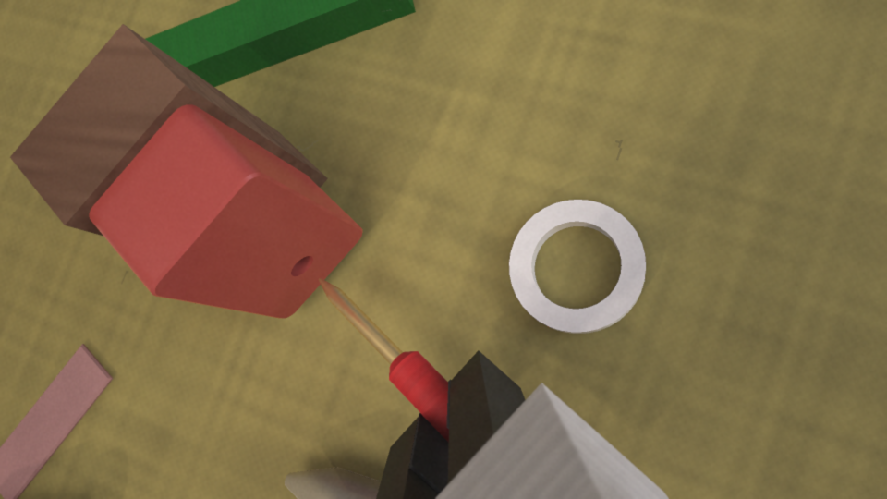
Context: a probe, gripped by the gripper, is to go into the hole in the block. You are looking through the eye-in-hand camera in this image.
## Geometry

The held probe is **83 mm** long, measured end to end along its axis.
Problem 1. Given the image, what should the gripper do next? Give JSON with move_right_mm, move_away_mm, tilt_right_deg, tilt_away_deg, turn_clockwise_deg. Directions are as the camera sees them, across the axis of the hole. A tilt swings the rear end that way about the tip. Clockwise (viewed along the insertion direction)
{"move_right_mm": -0.9, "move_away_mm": 0.0, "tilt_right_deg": 0, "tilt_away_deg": 0, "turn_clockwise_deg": 0}
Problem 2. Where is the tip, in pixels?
[319, 278]
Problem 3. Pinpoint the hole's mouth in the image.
[302, 266]
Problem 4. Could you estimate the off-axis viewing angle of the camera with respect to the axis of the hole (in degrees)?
63
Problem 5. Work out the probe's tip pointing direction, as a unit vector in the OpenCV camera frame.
[-0.69, -0.64, 0.33]
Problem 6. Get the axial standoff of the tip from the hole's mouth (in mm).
5.7
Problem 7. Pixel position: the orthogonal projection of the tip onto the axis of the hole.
[316, 281]
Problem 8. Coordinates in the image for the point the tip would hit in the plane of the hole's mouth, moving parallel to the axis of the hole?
[304, 263]
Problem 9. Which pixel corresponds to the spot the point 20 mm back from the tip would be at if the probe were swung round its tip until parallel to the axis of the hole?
[372, 333]
